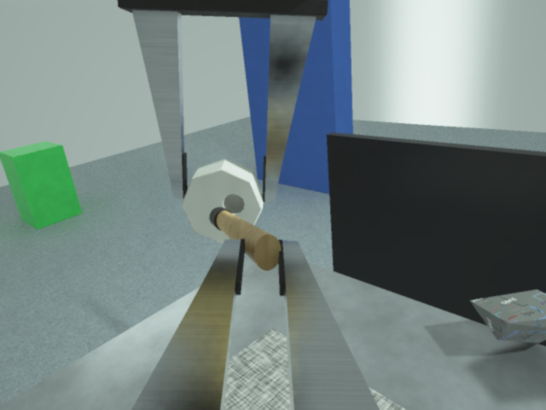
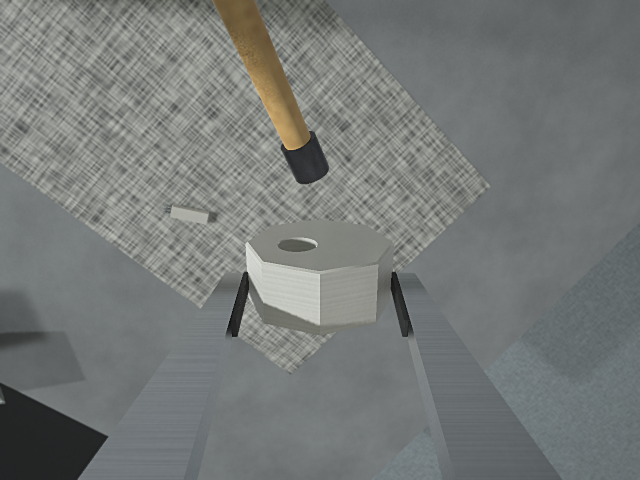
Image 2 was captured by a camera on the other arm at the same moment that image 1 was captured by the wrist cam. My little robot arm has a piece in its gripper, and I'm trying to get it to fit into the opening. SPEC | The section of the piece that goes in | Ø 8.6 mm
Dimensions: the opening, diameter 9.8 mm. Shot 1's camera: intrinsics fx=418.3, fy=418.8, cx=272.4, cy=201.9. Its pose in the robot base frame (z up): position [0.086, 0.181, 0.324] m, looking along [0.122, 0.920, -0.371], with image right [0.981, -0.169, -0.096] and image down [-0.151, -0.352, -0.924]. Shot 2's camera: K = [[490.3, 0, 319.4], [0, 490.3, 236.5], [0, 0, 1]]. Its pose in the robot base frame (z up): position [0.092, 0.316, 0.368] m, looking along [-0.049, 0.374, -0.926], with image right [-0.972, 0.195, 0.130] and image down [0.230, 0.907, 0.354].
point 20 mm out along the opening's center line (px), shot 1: [228, 223]
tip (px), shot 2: [312, 174]
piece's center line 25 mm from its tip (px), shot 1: [234, 228]
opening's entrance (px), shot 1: [233, 204]
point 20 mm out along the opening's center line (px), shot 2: [295, 165]
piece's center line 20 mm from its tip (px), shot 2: [277, 96]

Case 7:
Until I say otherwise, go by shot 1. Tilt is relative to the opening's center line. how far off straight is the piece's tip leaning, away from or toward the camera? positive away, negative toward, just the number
+21°

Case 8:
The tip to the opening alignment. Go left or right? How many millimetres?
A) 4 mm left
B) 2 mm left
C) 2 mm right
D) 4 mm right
D

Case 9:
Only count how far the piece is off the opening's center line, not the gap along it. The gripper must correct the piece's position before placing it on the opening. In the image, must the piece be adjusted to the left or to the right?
To the right
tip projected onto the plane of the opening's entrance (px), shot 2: [313, 247]
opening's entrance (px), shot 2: [297, 244]
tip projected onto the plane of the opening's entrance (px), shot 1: [224, 200]

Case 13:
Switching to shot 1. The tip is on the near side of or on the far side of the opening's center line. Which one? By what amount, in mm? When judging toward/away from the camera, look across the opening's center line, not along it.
1 mm to the near side
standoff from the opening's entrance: 18 mm
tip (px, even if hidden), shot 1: [219, 216]
